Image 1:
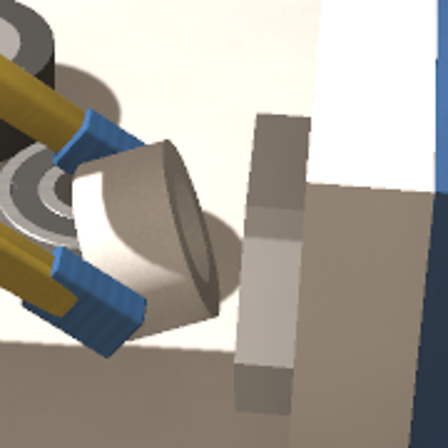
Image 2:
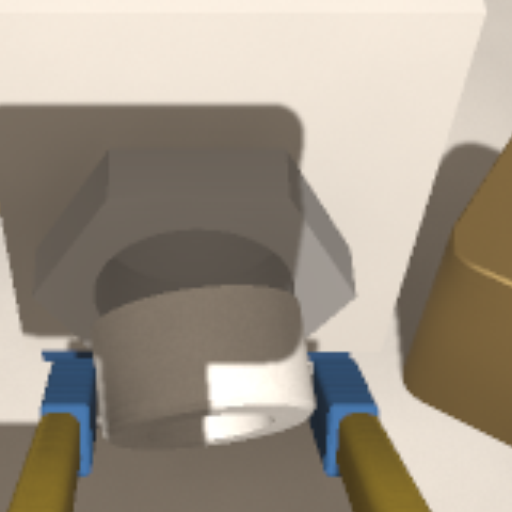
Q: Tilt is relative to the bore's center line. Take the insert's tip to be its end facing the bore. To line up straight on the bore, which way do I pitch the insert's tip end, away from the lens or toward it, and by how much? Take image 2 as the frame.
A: Away from the lens, 20.4°
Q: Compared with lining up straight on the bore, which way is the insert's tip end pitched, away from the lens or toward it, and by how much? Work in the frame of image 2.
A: Toward the lens, 20.4°
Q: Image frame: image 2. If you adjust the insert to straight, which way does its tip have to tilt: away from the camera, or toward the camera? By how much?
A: Away from the camera, 20.4 degrees
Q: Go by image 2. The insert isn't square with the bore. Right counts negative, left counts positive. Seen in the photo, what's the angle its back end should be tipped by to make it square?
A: 6.3°
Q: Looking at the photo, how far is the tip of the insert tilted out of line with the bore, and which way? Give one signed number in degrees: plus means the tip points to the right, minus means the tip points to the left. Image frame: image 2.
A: -6.3°
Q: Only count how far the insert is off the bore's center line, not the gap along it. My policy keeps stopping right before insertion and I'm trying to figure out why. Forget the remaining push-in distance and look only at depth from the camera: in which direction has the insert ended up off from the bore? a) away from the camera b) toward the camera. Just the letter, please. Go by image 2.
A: b
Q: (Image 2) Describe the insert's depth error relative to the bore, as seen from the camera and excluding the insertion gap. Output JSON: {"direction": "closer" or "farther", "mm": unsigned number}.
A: {"direction": "closer", "mm": 7.0}
